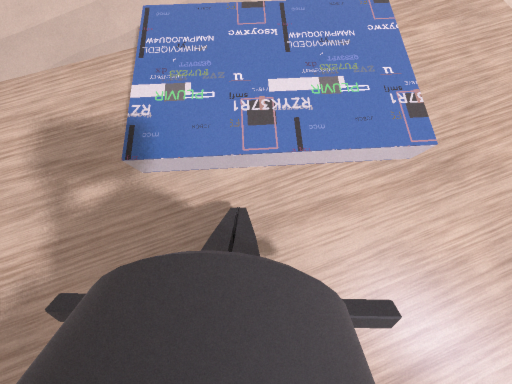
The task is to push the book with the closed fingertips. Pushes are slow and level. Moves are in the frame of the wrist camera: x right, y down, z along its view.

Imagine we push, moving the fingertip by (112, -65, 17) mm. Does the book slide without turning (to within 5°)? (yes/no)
no

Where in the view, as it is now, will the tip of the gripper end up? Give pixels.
(404, 116)

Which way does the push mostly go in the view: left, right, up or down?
right

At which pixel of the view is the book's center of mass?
(272, 79)
